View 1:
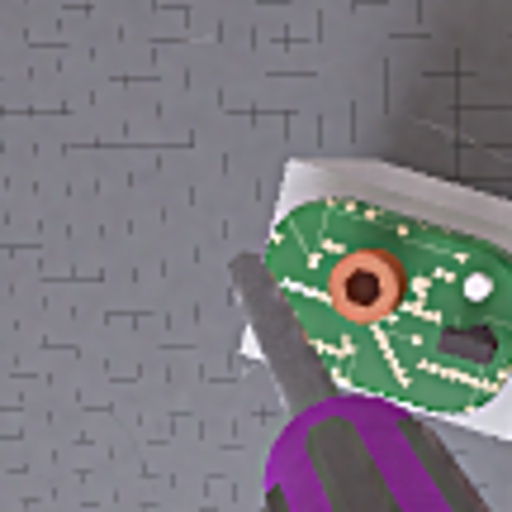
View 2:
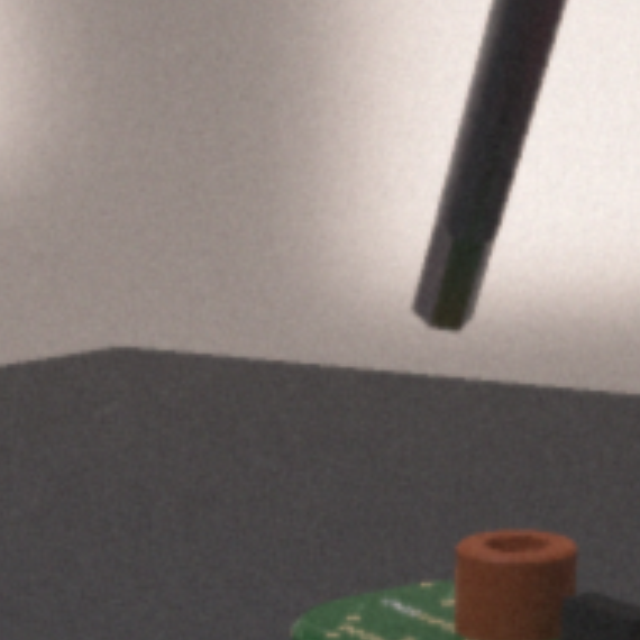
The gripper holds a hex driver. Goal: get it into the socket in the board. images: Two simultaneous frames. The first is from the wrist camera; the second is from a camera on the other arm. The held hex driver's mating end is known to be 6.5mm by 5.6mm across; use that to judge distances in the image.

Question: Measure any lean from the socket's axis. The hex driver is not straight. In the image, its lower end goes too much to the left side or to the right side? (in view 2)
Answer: left
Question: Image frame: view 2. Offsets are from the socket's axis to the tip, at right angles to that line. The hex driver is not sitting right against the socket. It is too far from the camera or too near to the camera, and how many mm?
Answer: Too far from the camera, by 11.8 mm.
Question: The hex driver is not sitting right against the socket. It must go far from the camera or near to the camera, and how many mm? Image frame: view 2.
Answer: Near to the camera, by 11.8 mm.
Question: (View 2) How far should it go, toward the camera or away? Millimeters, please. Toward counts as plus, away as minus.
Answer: +11.8 mm
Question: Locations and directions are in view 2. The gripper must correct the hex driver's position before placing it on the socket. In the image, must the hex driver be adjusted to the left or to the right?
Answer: To the right
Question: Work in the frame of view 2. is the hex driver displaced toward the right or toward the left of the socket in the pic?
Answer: toward the left
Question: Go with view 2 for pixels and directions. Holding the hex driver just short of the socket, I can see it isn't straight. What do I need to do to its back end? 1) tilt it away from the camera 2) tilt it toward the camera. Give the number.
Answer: 1
